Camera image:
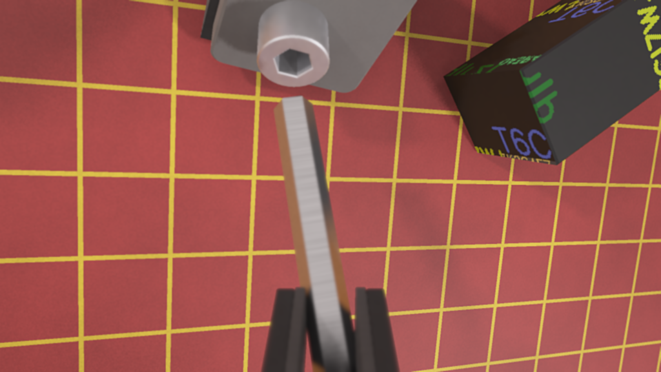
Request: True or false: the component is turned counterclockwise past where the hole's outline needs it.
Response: True
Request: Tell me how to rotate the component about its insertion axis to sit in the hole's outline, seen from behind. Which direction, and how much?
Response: Clockwise, 23 degrees
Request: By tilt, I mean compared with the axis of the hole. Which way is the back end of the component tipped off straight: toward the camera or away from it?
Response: The back end is tipped away from the camera.
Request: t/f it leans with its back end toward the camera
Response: false
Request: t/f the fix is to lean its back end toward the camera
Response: true
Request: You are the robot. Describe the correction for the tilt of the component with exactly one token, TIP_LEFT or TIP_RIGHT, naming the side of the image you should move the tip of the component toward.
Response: TIP_RIGHT
